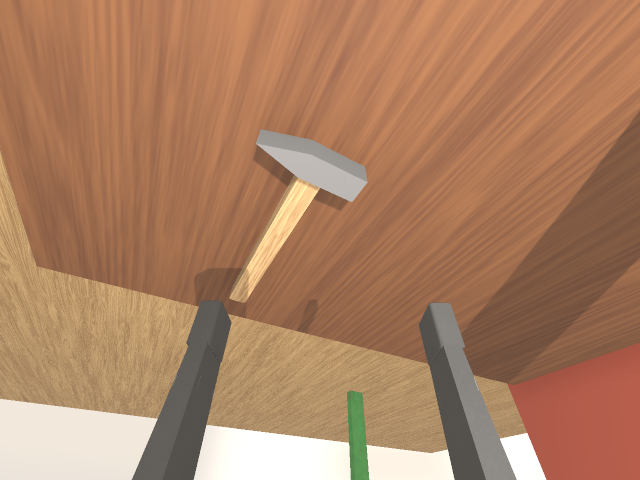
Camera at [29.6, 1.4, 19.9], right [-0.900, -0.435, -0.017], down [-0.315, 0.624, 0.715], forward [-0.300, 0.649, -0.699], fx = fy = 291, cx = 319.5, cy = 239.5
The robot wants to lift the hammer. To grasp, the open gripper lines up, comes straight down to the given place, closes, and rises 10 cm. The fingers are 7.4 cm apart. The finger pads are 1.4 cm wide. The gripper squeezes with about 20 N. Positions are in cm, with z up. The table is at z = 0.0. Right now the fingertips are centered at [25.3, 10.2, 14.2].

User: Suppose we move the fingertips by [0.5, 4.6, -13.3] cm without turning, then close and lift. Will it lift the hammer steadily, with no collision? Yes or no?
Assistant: No

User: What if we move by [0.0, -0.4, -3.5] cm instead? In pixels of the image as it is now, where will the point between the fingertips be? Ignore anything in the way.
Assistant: [328, 240]

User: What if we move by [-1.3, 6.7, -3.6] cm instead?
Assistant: [296, 315]

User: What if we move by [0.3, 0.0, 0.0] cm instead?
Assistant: [317, 311]

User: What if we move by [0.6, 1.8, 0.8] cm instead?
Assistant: [290, 348]
